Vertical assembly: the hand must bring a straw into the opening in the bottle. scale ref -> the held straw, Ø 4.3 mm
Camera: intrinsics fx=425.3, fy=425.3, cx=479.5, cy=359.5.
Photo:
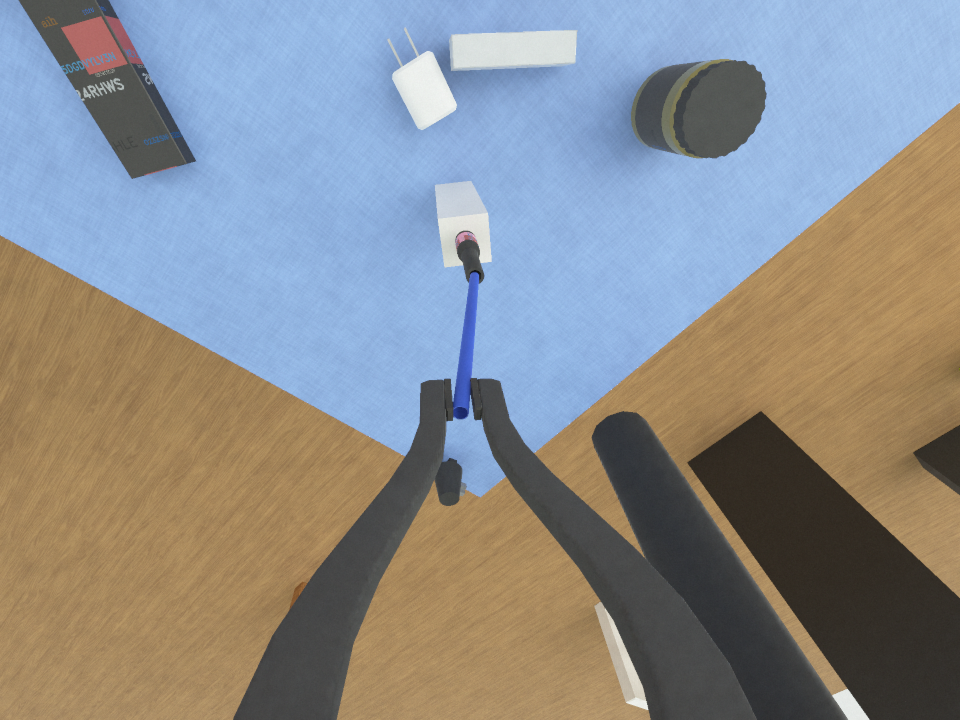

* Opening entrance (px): (475, 276)

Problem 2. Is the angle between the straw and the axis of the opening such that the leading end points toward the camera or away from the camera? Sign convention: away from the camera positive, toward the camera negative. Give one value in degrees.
3

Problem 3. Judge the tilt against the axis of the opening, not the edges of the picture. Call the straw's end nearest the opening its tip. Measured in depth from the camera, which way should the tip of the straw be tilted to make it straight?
Toward the camera
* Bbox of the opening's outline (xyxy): [468, 270, 481, 282]

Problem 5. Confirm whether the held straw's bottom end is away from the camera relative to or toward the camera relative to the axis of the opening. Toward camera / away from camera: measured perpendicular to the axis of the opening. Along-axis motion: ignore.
Toward
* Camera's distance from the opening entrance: 21.1 cm
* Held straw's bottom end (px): (474, 276)
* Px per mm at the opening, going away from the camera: 2.0
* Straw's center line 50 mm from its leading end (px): (469, 323)

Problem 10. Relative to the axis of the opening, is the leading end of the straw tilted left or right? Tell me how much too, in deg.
Right, 7°
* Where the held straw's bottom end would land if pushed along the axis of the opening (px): (472, 269)
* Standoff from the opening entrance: 10 mm
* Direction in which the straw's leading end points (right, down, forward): [0.02, -0.50, 0.86]
